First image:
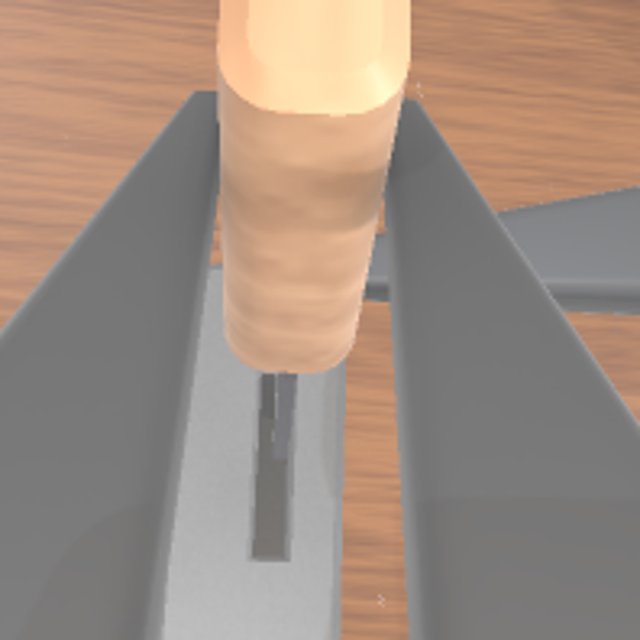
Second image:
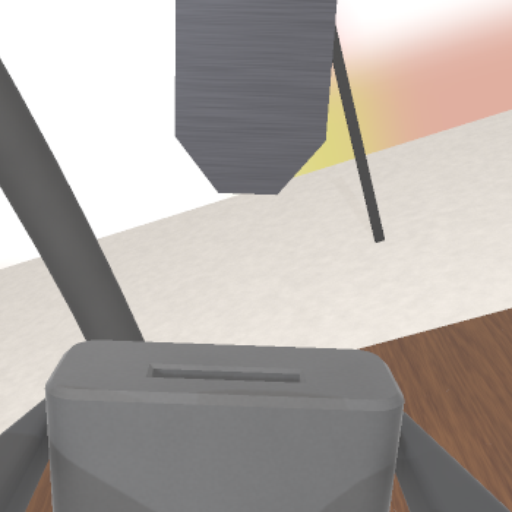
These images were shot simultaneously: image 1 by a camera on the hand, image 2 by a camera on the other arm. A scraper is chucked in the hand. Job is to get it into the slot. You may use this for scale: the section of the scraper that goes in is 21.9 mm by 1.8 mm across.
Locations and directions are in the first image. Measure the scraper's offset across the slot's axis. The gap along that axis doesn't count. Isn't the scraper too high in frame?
Yes
